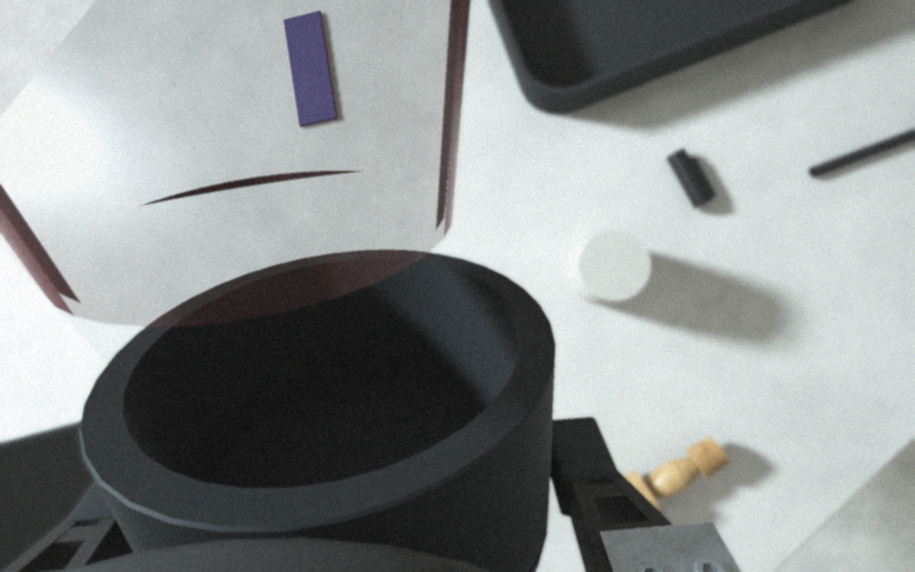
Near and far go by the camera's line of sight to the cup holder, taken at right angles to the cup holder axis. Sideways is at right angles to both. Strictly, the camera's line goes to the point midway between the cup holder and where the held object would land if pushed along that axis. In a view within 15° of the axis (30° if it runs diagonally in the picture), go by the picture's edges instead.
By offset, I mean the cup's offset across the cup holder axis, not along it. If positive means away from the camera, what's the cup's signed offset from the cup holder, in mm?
-2.5 mm

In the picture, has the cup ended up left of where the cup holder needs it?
Yes

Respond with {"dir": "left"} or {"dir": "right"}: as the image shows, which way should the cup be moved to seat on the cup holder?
{"dir": "right"}
